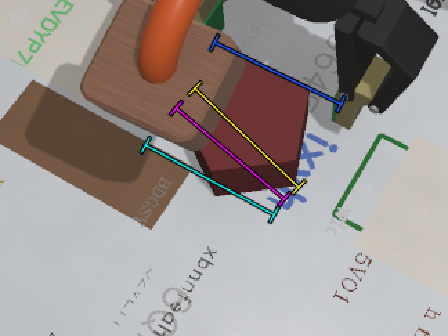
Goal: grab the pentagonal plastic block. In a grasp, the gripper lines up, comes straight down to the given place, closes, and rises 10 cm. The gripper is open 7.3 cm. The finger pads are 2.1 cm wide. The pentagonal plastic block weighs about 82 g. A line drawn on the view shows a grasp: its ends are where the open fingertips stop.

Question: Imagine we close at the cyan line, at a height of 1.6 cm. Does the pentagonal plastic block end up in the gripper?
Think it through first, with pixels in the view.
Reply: Open fingertips: (145, 145) and (274, 214)
Way in: clear.
The fingers overlap it by 1.7 cm from their tips.
They meet a corner or a slope.
That's too steep for friction to hold.
Answer: No.
